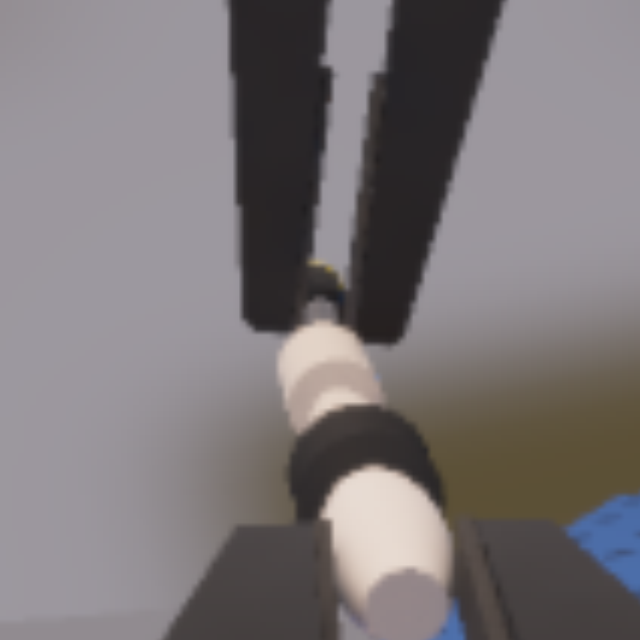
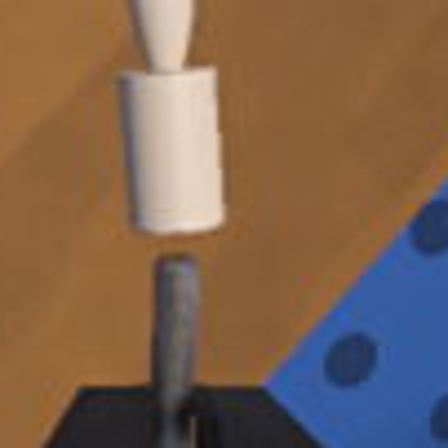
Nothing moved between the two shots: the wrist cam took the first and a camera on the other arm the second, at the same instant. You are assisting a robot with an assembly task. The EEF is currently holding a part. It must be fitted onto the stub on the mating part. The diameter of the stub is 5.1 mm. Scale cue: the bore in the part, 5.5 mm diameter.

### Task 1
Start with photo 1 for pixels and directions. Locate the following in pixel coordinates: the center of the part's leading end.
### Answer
[322, 366]
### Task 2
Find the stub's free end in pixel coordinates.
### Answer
[323, 350]
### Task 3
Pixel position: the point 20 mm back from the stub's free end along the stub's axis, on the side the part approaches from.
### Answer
[324, 368]
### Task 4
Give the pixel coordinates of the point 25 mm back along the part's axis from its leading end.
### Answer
[342, 423]
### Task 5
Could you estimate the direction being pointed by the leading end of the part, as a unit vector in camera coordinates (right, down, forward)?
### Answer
[-0.08, -0.33, 0.94]
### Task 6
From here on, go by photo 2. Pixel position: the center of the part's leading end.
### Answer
[176, 224]
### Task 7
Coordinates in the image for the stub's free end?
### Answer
[176, 257]
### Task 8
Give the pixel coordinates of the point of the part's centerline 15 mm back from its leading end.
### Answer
[167, 94]
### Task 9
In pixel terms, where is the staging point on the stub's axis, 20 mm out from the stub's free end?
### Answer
[182, 86]
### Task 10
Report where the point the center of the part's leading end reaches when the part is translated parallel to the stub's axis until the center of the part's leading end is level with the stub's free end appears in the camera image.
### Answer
[175, 253]
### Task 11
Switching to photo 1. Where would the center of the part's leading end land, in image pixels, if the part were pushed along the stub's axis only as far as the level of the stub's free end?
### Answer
[322, 363]
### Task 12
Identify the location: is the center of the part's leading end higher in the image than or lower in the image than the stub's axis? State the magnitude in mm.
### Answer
Lower, 1.5 mm
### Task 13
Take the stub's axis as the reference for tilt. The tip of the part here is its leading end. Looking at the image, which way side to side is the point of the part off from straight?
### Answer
Left
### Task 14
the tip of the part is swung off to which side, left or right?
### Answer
left
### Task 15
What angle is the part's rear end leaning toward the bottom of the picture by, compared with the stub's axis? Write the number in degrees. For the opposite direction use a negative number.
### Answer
8
